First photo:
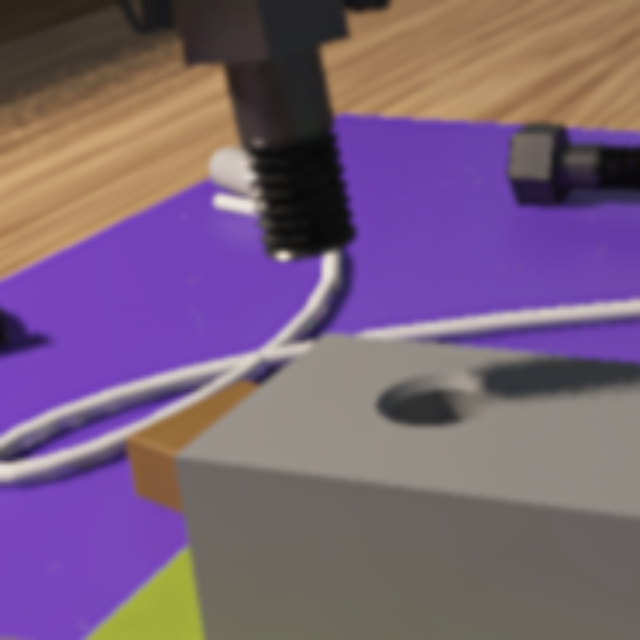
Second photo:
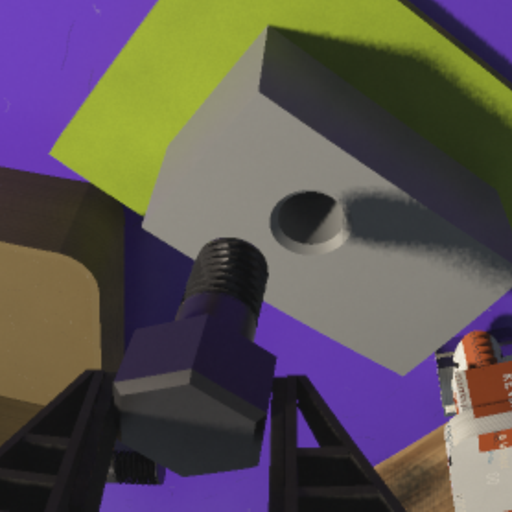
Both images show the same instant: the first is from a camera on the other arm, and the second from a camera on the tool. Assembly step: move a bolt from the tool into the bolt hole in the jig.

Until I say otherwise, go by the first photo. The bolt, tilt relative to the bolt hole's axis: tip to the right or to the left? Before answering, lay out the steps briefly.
Tip at (311, 246)
30 mm back along its center line: (273, 64)
If it were straight, that would be at (289, 64)
The difference has a component of 16.1 px to the left
At about 6.53 px/mm, that's 16.1 / 6.53 = 2.5 mm
Its tail end leans asin(2.5 / 30) = 5° that way, so its tip points to the right
Answer: Right

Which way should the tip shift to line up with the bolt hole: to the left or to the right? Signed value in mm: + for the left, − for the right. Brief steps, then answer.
Tip at (311, 246), bolt hole at (438, 399)
Gap along the axis ≈ 26.9 mm
Pushed straight in, it lands at (329, 397)
Its miss has a component of 108.2 px to the left
Scale that way ≈ 6.06 px/mm
Offset = 108.2 / 6.06 = 17.9 mm
Answer: -17.9

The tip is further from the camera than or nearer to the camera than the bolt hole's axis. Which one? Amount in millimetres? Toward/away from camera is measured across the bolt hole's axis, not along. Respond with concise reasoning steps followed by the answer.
The first photo: tip at (311, 246), bolt hole at (438, 399)
The second photo: tip at (232, 265), bolt hole at (311, 223)
Let g be the gap along the axis, d the offset away from the first photo's camera, and s the offset to the right in the first photo
s ≈ -17.9 mm
In the first photo it looks 26.5 mm out along the axis: 0.91 g + 0.42 d + 0.02 s = 26.5
In the second photo it looks 9.2 mm out along the axis: 0.6 g - 0.79 d + 0.13 s = 9.2
Solving: g = 26.8 mm, d = 5.8 mm
Answer: 5.8 mm further

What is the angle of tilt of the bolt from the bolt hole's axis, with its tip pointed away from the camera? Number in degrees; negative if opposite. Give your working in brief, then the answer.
If it were straight, the bolt would be seen about 71° from end-on
It's seen about 74° from end-on
Its tail end leans 74 - 71 = 3° further from the camera, so its tip points nearer to the camera
Answer: -3
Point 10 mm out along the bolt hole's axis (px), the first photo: (432, 343)
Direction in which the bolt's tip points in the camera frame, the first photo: [0.15, 0.94, 0.30]
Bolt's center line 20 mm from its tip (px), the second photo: (215, 325)
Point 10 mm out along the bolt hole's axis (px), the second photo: (311, 248)
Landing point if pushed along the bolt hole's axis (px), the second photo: (242, 194)
